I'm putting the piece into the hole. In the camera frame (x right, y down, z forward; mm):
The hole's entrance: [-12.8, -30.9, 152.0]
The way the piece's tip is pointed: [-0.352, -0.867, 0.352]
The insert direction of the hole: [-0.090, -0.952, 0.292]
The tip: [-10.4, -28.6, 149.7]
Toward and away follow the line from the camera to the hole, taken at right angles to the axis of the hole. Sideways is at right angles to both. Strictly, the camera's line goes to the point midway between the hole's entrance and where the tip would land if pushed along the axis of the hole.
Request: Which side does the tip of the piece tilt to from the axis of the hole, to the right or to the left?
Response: Left
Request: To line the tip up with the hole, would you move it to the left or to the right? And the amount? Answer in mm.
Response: Left, 2 mm
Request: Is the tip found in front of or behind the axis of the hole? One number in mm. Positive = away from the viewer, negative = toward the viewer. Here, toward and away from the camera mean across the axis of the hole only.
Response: -2
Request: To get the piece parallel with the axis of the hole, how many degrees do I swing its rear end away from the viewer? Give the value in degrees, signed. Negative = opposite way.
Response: +5
